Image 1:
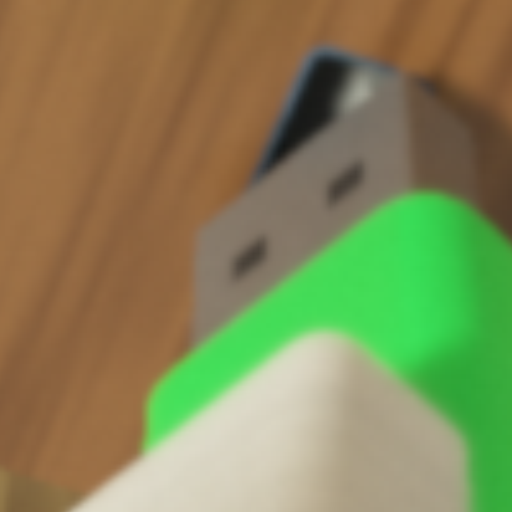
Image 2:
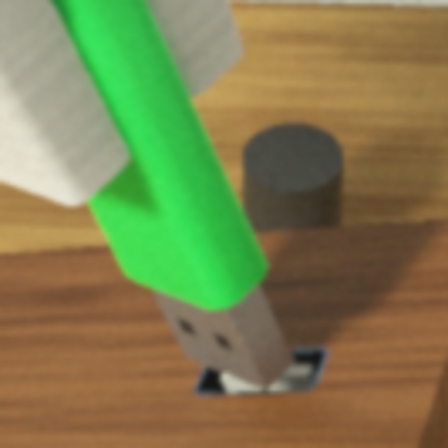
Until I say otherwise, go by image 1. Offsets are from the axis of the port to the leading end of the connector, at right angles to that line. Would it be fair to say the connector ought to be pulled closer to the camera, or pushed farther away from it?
pushed
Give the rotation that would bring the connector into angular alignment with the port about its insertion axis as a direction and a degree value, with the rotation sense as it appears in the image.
anticlockwise 26.1 deg
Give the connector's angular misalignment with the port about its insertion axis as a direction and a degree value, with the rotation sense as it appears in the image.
clockwise 26.1 deg
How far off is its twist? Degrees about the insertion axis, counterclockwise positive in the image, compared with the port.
-26.1
